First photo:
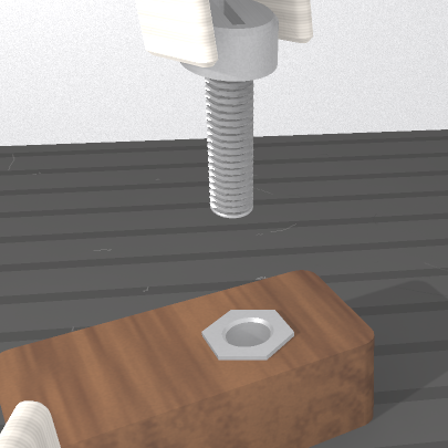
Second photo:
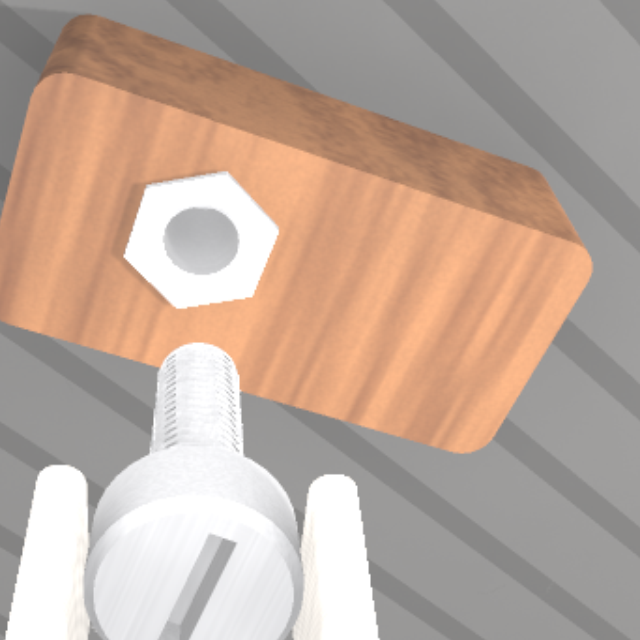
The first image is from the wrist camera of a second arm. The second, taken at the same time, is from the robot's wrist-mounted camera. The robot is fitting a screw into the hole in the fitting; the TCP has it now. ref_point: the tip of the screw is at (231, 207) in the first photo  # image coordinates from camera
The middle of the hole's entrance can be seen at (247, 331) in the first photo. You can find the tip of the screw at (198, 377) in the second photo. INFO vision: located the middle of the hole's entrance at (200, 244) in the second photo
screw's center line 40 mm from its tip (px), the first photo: (228, 30)
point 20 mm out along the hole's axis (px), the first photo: (240, 264)
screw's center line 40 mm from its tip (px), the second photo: (194, 572)
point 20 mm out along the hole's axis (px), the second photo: (196, 313)
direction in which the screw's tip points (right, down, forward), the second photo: [-0.03, -0.41, 0.91]
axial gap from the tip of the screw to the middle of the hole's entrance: 35.7 mm
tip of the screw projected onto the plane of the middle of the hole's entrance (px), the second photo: (206, 242)
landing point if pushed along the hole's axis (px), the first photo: (246, 333)
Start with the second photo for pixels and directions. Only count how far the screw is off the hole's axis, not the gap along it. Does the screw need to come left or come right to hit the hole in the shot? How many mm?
Left, 0.8 mm
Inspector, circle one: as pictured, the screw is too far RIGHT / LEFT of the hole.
Right
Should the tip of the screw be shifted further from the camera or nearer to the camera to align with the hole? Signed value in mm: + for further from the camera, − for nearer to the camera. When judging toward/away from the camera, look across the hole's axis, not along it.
0.4
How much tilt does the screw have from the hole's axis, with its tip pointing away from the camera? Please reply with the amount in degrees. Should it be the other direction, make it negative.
10
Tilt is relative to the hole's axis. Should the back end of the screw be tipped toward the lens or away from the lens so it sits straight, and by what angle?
Away from the lens, 10°
